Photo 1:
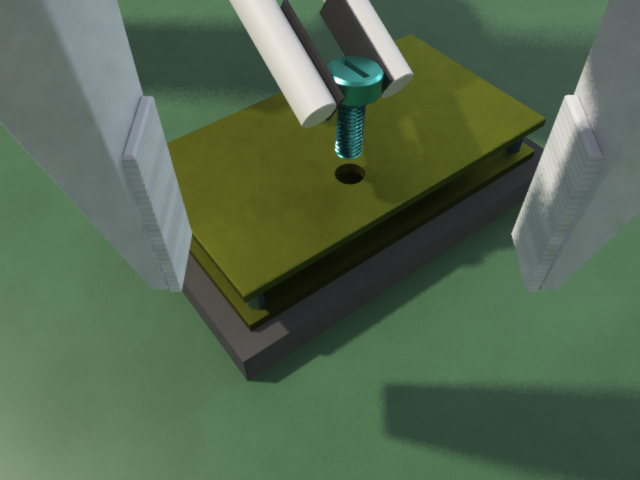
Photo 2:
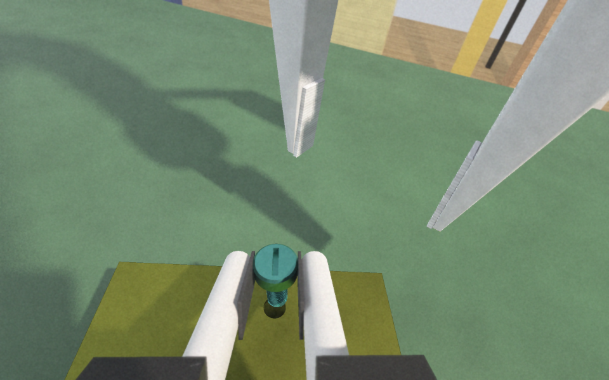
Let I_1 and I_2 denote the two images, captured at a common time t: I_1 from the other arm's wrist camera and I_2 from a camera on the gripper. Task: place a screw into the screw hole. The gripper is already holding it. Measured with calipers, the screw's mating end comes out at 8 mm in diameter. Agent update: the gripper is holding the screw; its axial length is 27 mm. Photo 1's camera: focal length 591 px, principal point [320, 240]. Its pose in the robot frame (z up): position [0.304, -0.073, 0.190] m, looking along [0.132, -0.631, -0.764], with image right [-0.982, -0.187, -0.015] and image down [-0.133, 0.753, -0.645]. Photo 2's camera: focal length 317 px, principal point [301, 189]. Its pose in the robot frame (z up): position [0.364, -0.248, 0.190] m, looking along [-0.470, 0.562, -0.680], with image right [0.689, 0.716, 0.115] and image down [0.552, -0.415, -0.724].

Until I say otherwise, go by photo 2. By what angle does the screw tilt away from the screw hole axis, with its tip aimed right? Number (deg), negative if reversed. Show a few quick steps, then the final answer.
Tip at [277, 297]
20 mm back along its center line: [276, 271]
If it were straight, that would be at [281, 269]
The difference has a component of 4.7 px left
At about 2.88 px/mm, that's 4.7 / 2.88 = 1.6 mm
Its upper end leans asin(1.6 / 20) = 5° that way, so its tip points right
Answer: 5
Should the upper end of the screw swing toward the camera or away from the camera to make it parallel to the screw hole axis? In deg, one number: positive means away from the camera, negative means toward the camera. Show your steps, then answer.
If it were straight, the screw would be seen about 28° from end-on
It's seen about 25° from end-on
Its upper end leans 28 - 25 = 3° toward the camera, so its tip points away from the camera
Answer: 3
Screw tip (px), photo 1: [348, 152]
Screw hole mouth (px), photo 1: [349, 173]
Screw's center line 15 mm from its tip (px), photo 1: [351, 107]
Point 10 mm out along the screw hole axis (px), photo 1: [350, 148]
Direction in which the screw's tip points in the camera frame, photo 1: [-0.03, 0.71, 0.71]
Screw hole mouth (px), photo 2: [274, 307]
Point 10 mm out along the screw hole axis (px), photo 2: [276, 295]
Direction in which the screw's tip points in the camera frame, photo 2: [-0.03, 0.70, 0.72]
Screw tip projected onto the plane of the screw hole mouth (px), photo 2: [276, 308]
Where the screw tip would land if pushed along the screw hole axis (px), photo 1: [347, 173]
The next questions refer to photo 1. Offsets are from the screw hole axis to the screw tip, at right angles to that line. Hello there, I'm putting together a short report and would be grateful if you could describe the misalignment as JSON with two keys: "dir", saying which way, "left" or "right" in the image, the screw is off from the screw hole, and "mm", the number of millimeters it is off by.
{"dir": "left", "mm": 0.7}
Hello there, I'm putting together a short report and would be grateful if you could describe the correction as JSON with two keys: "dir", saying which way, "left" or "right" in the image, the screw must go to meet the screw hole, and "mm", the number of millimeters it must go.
{"dir": "right", "mm": 0.7}
